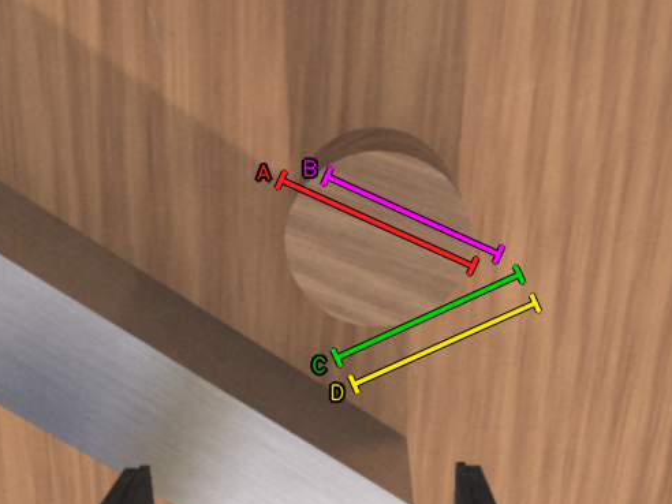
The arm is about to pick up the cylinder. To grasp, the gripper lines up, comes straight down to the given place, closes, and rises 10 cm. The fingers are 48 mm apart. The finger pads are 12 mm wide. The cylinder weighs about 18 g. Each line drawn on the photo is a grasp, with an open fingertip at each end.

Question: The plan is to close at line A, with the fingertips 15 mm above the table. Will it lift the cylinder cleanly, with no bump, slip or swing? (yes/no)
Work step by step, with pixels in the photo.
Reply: Open fingertips: [281, 180] and [472, 266]
Way in: clear.
The fingers overlap it by 10 mm from their tips.
Width at the pads: 39 mm
Once gripped, the pads press on it head-on.
Weight: about 18 g
Center of mass: [377, 223], 1 mm horizontally from the middle of where it's gripped
The pads can hold that.
Answer: yes
